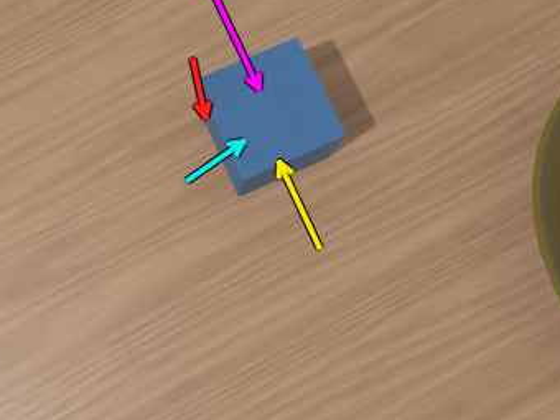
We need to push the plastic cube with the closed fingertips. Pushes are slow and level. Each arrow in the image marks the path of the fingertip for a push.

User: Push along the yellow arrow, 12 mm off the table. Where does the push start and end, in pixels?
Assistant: From [319, 247] to [279, 162]

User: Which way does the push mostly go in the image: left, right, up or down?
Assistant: up

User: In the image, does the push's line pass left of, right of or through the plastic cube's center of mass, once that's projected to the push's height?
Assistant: Through it

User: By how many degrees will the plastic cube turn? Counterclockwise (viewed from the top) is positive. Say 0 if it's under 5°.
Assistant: 0
